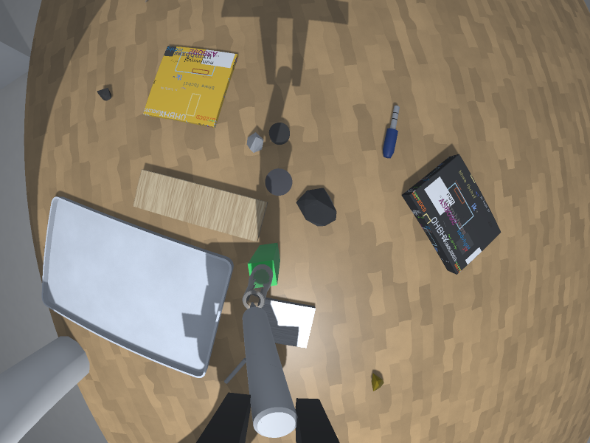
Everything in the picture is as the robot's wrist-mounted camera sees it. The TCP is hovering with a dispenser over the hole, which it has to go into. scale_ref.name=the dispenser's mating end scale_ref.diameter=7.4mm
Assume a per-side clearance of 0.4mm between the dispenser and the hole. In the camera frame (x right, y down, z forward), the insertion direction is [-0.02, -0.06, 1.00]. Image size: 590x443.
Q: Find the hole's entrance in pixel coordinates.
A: (253, 300)
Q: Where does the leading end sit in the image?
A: (252, 303)
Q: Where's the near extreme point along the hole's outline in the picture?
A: (255, 294)
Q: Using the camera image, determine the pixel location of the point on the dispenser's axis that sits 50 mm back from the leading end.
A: (260, 348)
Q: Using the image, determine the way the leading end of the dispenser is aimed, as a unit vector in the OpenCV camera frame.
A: [-0.20, -0.10, 0.98]
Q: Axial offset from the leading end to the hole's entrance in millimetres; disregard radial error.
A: 2.2 mm
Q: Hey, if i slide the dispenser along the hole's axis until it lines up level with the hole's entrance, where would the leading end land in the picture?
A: (252, 302)
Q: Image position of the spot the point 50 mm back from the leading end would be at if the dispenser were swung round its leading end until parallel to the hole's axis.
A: (238, 345)
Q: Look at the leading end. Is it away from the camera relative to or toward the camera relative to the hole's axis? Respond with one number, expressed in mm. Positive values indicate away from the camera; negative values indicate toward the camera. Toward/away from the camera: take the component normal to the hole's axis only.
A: +0.8
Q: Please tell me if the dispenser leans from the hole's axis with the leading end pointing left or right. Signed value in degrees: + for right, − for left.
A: -10
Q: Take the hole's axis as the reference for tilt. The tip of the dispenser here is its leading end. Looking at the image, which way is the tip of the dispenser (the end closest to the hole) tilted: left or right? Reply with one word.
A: left
